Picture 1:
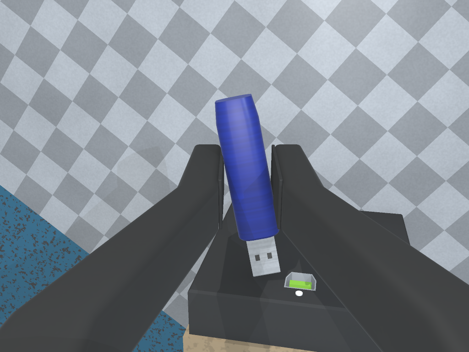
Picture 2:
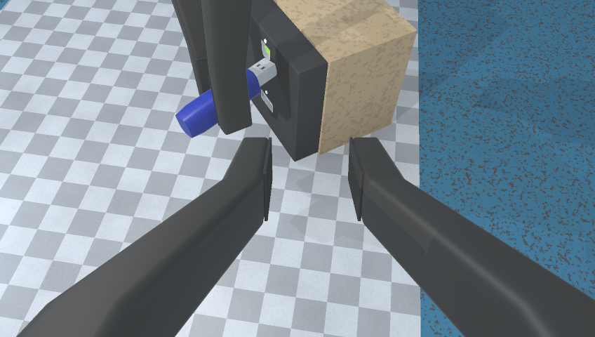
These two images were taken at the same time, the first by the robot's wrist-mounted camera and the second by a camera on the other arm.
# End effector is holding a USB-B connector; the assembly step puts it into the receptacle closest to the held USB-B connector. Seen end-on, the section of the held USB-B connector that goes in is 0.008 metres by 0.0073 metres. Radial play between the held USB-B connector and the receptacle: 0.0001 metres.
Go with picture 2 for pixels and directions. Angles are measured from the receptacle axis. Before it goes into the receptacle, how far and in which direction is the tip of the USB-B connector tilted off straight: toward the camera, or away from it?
5° away from the camera

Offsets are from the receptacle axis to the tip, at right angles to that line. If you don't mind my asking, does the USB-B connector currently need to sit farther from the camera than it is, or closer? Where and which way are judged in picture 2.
farther

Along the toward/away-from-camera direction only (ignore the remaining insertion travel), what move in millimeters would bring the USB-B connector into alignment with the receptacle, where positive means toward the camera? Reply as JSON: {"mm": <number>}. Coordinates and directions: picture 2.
{"mm": -7.1}

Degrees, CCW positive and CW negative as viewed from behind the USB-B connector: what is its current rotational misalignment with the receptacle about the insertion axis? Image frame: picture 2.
11°

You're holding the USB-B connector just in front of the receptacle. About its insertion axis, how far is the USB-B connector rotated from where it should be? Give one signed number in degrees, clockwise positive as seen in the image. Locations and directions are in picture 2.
-11°

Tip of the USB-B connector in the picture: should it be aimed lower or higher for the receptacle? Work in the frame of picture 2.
lower

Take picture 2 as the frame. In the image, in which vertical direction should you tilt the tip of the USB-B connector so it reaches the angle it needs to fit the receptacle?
Down
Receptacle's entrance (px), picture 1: (300,280)
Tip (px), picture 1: (266,269)
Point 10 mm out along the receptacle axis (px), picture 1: (302,251)
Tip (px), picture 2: (271,66)
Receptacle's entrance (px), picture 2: (265,51)
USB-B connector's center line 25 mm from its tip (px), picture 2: (230,94)
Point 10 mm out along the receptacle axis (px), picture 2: (247,58)
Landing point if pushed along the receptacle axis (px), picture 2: (275,65)
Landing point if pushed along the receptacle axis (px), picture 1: (266,276)
